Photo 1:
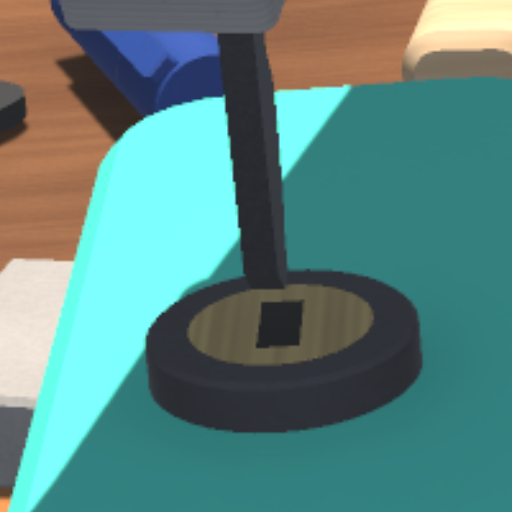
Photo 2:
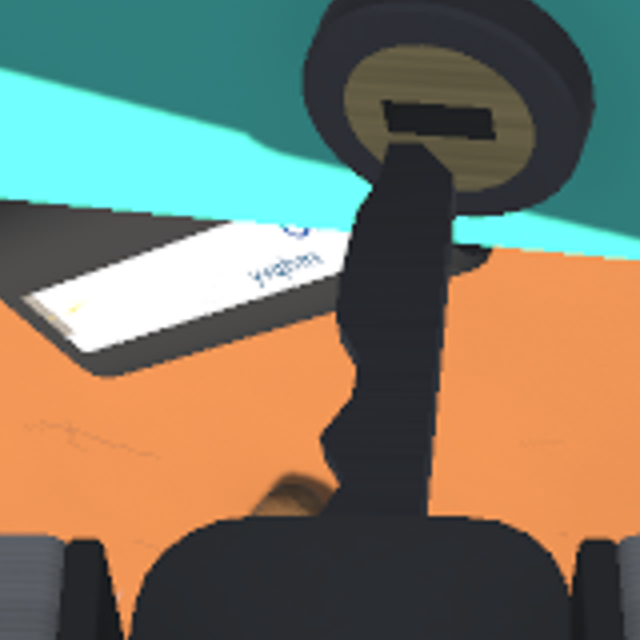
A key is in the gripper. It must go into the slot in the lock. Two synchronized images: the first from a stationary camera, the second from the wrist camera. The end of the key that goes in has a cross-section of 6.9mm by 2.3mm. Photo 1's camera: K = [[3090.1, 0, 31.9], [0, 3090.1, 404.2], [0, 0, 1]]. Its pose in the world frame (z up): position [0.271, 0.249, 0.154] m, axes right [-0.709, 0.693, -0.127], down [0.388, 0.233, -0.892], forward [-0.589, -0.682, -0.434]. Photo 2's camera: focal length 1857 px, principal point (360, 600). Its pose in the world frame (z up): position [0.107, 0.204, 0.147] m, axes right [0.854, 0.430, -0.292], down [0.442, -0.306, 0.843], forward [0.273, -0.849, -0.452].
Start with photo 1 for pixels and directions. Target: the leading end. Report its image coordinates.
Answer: (269, 280)
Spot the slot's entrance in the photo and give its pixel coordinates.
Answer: (280, 324)
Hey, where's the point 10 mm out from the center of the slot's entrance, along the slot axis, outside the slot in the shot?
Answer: (266, 191)
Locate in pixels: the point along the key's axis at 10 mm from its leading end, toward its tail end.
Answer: (257, 160)
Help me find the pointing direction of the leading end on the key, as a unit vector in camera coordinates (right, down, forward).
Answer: [0.13, 0.78, 0.61]
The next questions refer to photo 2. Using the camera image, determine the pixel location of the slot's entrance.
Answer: (438, 120)
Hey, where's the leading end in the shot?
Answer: (405, 154)
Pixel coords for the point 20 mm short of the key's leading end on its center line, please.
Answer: (378, 397)
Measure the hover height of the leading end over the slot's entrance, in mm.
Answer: 2.7 mm
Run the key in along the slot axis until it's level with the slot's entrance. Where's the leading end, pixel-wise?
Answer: (417, 125)
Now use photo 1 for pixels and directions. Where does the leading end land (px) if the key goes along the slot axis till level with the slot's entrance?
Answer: (273, 314)
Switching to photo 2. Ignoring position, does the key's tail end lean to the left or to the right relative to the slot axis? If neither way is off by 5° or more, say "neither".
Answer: Right
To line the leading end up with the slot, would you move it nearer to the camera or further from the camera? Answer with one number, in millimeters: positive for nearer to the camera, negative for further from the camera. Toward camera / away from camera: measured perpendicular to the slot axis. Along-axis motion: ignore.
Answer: 1.2
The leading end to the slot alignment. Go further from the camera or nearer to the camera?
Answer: Nearer
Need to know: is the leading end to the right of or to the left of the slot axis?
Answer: Left
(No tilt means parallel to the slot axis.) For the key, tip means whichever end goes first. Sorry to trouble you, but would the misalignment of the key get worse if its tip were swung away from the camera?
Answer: Yes
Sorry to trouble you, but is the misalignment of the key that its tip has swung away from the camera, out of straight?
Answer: Yes
